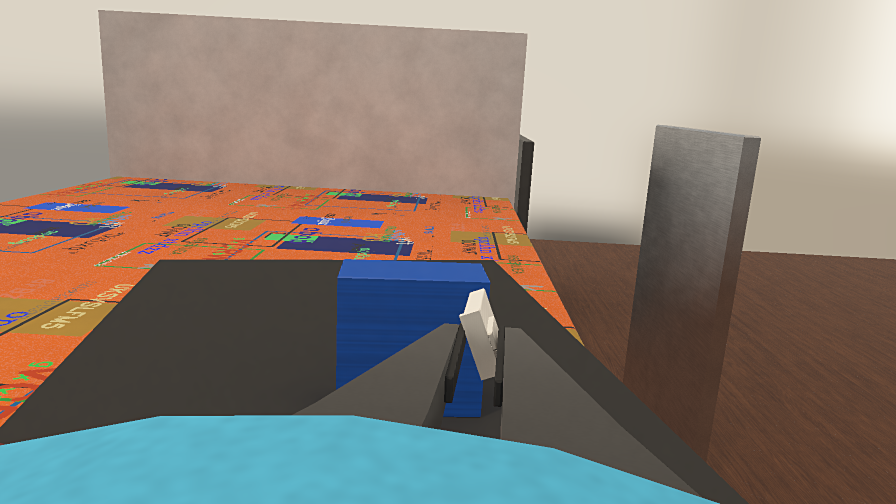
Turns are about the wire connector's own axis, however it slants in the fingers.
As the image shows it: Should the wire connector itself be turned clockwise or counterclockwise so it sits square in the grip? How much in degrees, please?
clockwise, 21 deg
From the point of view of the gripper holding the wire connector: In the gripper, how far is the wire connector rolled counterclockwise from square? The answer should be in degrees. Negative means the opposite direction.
+21
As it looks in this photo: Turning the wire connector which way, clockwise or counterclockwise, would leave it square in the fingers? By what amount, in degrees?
clockwise, 21 deg
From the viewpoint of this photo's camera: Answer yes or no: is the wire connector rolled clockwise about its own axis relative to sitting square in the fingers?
no
